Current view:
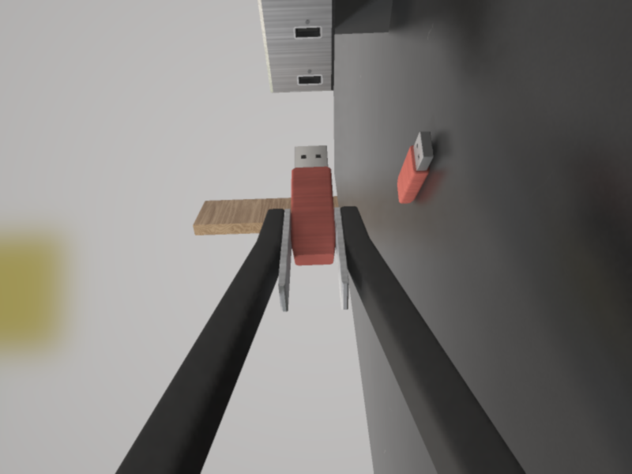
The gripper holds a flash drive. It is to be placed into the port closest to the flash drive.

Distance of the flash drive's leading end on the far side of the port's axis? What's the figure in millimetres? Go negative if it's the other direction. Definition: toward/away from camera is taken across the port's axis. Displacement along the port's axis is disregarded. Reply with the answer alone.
0.0
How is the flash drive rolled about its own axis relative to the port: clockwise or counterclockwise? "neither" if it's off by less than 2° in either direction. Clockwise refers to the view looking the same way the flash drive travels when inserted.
neither
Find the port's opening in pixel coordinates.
[307, 32]
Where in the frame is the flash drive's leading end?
[310, 149]
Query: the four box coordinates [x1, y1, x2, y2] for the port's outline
[294, 27, 320, 37]
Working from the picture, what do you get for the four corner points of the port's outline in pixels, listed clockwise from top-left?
[294, 28], [320, 27], [320, 36], [295, 37]
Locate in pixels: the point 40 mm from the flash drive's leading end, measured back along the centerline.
[313, 239]
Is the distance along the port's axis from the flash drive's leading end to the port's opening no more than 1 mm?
No
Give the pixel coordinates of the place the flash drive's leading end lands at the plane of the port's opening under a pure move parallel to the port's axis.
[307, 32]
